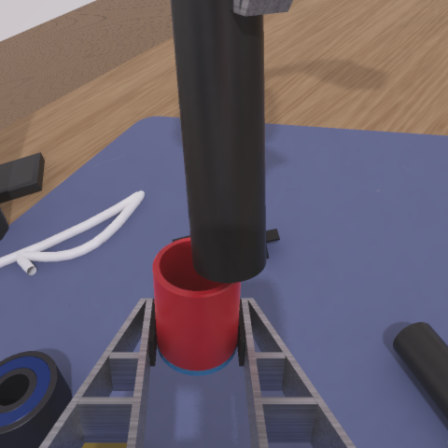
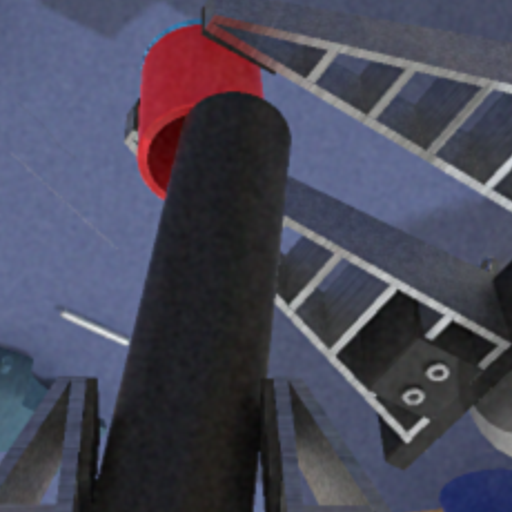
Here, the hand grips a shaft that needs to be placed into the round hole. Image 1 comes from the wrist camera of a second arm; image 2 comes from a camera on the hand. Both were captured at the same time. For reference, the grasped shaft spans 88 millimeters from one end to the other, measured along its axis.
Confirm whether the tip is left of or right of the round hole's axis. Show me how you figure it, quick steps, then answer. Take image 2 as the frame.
Tip at (236, 138), round hole at (203, 159)
Gap along the axis ≈ 2.3 mm
Pushed straight in, it lands at (235, 130)
Its miss has a component of 33.5 px right
Scale that way ≈ 6.04 px/mm
Offset = 33.5 / 6.04 = 5.5 mm
Answer: right
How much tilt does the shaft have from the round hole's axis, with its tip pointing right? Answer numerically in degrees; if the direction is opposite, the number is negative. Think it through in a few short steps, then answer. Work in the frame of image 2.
Tip at (236, 138)
50 mm back along its center line: (198, 357)
If it were straight, that would be at (251, 360)
The difference has a component of 52.4 px left
At about 7.82 px/mm, that's 52.4 / 7.82 = 6.7 mm
Its back end leans asin(6.7 / 50) = 8° that way, so its tip points right
Answer: +8
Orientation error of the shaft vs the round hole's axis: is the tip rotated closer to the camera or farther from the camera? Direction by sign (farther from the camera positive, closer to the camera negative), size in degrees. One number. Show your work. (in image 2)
If it were straight, the shaft would be seen about 35° from end-on
It's seen about 35° from end-on
Its back end leans 35 - 35 = 0°
Answer: 0
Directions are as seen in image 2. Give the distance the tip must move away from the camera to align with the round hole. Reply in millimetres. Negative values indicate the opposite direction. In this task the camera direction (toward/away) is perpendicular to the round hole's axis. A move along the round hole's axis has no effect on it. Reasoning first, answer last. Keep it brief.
Image 2: tip at (236, 138), round hole at (203, 159)
Image 1: tip at (229, 260), round hole at (197, 264)
Let g be the gap along the axis, d the offset away from image 2's camera, and s the offset to the right in image 2
s ≈ 5.6 mm
In image 2 it looks -3.3 mm out along the axis: 0.58 g + 0.81 d - 0.02 s = -3.3
In image 1 it looks 0.9 mm out along the axis: 0.75 g - 0.38 d - 0.54 s = 0.9
Solving: g = 2.4 mm, d = -5.6 mm
Answer: +5.6
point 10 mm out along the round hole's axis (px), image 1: (197, 232)
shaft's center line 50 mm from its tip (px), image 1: (219, 53)
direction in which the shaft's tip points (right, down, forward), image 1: [0.07, 0.90, 0.42]
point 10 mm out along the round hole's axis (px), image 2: (204, 196)
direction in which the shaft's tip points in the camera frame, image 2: [0.14, -0.54, 0.83]
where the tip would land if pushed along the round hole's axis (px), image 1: (228, 267)
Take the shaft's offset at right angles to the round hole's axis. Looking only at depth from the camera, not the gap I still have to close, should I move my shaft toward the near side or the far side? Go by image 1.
Toward the far side.
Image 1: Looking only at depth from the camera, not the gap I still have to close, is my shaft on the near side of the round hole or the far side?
It's on the near side.
